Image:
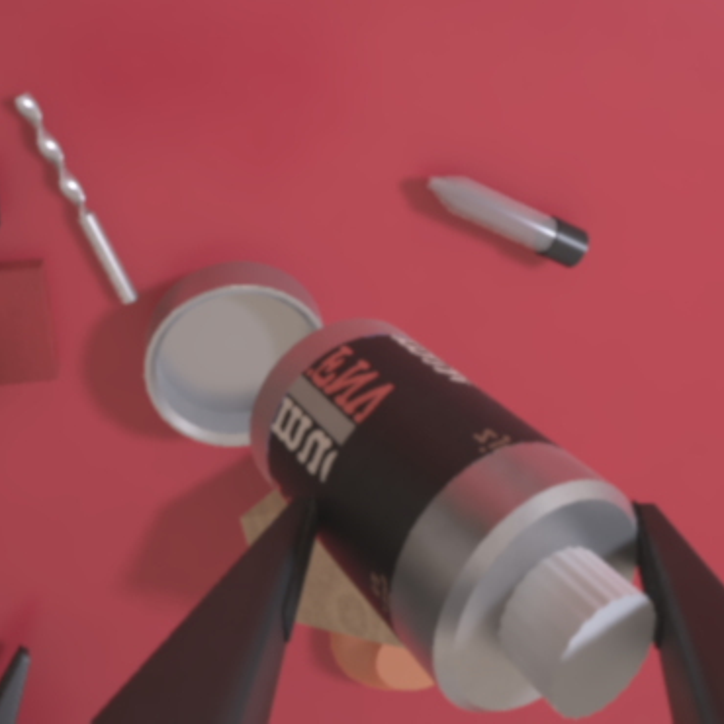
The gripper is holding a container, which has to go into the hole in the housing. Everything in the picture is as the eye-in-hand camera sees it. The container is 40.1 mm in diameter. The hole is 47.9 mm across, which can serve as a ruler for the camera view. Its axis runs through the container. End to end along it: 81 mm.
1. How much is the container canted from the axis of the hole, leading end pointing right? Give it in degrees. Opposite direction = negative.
-19

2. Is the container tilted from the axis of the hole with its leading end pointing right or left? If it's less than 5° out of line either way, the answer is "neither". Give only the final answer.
Left

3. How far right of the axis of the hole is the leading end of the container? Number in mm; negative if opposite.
20.7
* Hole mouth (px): (240,369)
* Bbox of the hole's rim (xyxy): [156, 296, 319, 437]
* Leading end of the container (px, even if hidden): (336,404)

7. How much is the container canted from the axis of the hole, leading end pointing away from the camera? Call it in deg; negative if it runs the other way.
-2

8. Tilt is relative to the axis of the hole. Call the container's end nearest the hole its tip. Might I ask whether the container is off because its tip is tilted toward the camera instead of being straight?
Yes
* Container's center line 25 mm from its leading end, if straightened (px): (358,474)

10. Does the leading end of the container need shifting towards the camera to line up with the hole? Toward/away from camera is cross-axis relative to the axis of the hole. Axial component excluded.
No

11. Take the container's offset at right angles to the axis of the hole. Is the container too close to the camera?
Yes.
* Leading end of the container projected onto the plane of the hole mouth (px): (289,252)
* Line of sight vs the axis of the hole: 29°
